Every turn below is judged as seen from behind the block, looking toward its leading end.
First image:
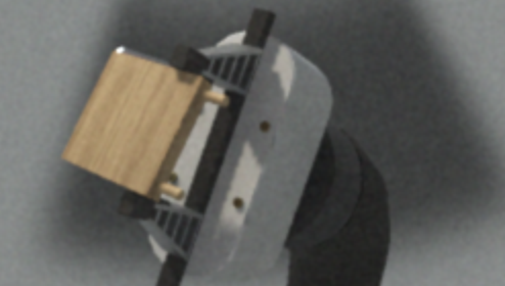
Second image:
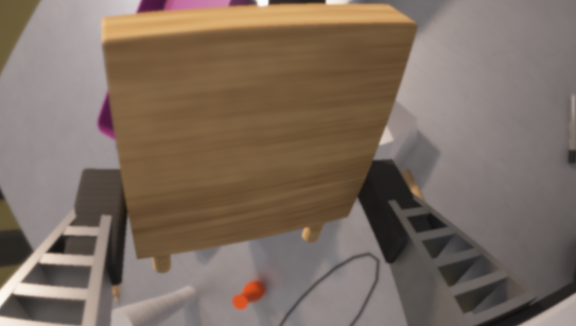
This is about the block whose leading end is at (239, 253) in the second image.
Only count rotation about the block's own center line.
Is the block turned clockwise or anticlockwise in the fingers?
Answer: anticlockwise
